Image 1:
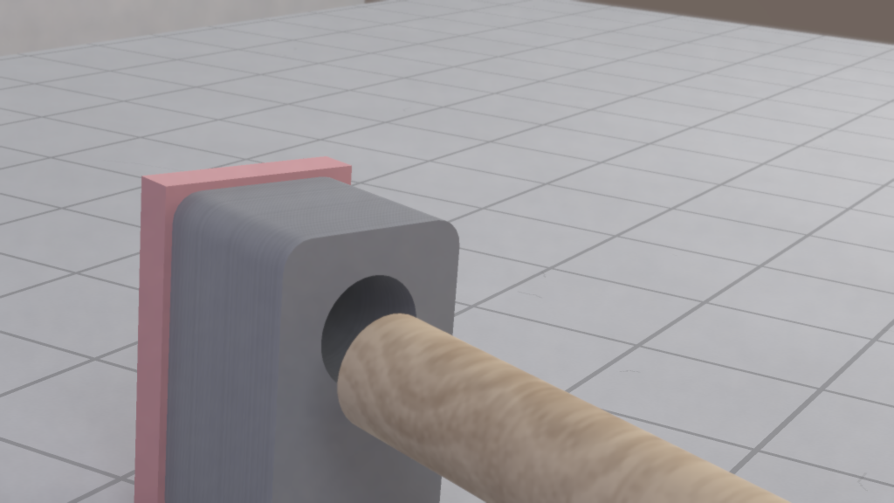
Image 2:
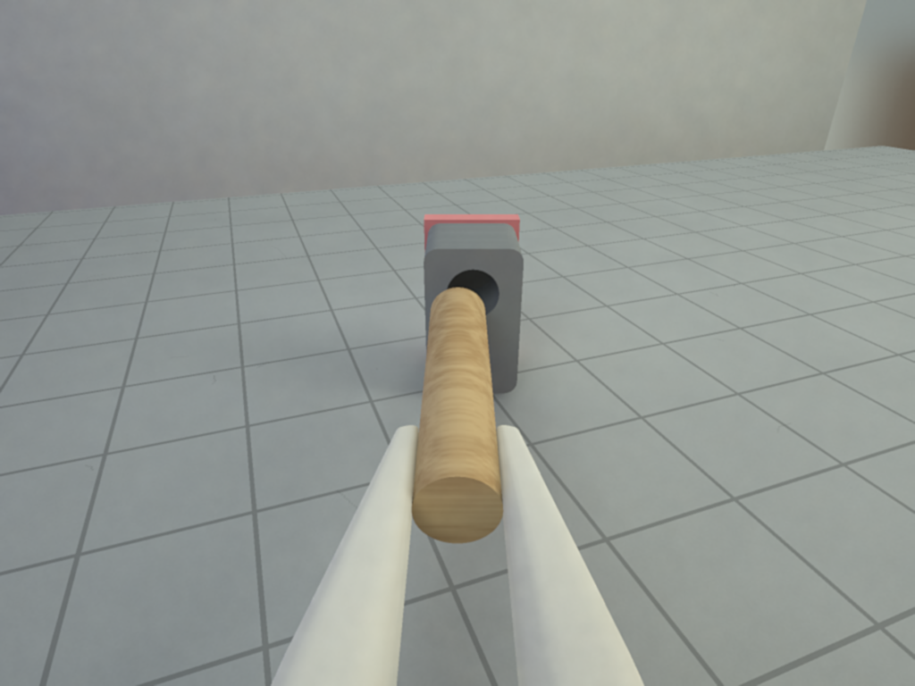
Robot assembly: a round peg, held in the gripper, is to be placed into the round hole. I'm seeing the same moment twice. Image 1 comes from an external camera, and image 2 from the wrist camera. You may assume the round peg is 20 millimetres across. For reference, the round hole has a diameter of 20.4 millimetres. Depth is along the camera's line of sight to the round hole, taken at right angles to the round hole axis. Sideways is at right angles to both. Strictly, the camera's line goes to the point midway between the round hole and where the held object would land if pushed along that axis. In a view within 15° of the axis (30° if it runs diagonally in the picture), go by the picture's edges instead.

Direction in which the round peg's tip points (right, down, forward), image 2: [0.00, -0.49, 0.87]
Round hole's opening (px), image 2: (472, 294)
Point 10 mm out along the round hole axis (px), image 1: (406, 350)
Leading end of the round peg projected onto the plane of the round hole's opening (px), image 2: (457, 299)
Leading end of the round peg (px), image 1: (387, 372)
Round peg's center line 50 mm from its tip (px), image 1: (605, 490)
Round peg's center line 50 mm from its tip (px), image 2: (457, 389)
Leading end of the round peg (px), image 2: (457, 312)
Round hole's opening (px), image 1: (369, 332)

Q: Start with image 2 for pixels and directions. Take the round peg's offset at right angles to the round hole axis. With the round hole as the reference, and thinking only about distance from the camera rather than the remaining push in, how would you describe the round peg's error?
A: Further from the camera than the target

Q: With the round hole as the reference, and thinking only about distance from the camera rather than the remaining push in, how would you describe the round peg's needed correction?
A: Closer to the camera
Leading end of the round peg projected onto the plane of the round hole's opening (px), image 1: (341, 349)

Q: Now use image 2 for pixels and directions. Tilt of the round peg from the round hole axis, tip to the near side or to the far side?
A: Near side
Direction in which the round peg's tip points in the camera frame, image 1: [-0.64, -0.28, 0.72]

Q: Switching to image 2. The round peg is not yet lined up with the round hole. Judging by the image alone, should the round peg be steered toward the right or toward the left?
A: Toward the right
